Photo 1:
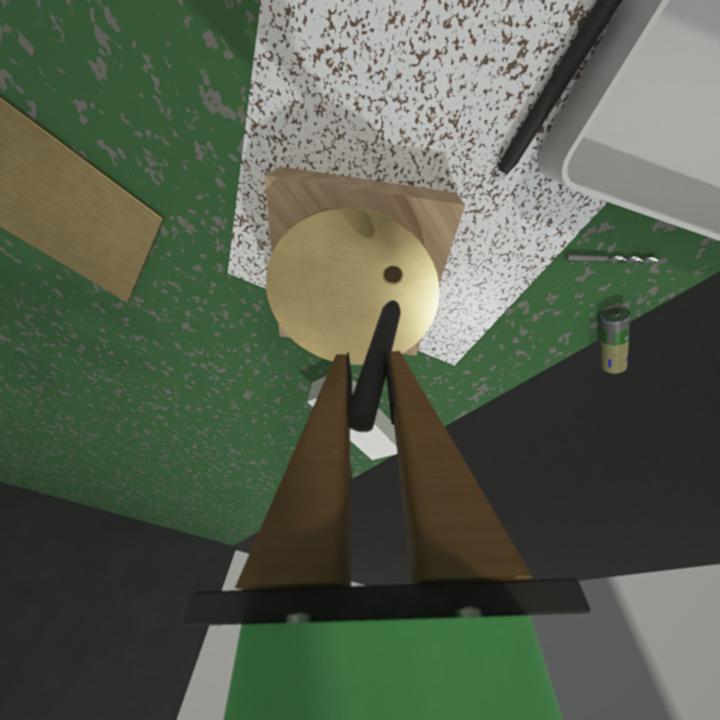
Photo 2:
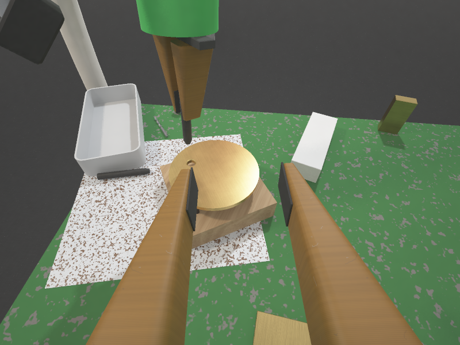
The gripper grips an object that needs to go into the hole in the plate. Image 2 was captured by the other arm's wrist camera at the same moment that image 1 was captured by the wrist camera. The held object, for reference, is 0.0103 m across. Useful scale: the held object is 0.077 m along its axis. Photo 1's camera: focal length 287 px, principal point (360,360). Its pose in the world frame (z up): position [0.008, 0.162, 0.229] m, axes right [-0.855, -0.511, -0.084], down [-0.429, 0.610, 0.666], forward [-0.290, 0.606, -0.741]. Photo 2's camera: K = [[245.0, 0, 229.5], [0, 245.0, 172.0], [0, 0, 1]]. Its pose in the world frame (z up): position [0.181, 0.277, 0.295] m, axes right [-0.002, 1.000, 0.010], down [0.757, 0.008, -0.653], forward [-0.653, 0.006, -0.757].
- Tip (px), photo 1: (393,305)
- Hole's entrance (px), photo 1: (392,275)
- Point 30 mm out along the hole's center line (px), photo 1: (392,300)
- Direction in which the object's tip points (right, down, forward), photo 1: [0.23, -0.66, 0.72]
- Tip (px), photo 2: (187,142)
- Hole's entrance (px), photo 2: (191,162)
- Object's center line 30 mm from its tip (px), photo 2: (186,124)
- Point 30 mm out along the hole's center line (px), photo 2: (188,145)
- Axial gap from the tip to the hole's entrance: 3.55 cm
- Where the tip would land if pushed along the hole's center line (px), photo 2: (191,162)
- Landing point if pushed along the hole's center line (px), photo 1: (392,275)

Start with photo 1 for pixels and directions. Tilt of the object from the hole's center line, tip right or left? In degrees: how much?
Right, 9 deg

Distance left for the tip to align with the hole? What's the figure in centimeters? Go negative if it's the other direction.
+0.02

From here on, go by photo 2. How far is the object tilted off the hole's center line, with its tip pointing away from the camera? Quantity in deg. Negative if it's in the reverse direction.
+8
